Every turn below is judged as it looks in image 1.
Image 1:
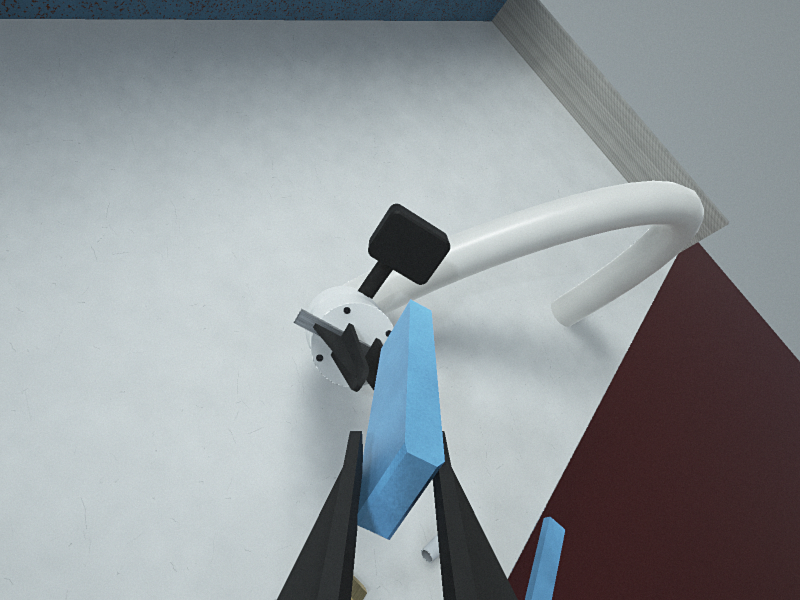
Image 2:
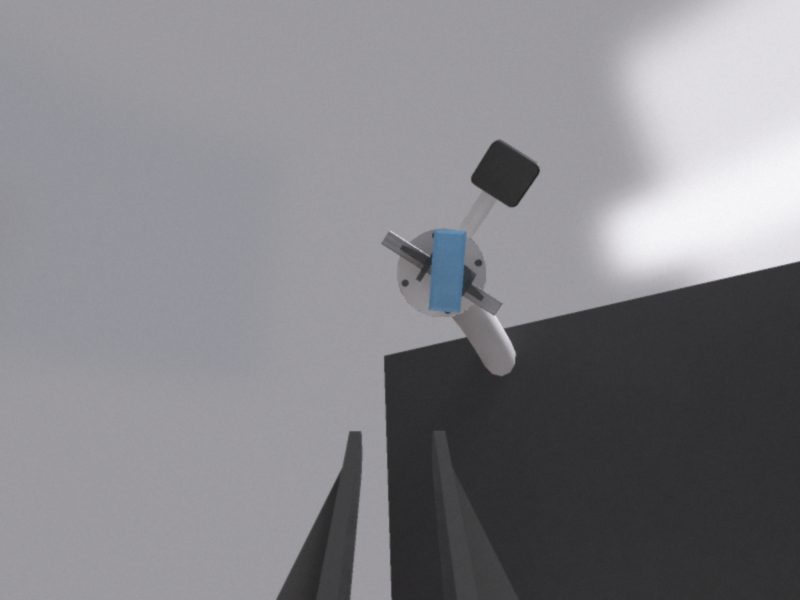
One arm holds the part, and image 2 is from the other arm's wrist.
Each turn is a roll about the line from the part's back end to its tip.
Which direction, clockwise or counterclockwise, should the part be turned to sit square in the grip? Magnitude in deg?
28.7° counterclockwise
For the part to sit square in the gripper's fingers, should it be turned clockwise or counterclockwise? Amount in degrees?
28.7° counterclockwise
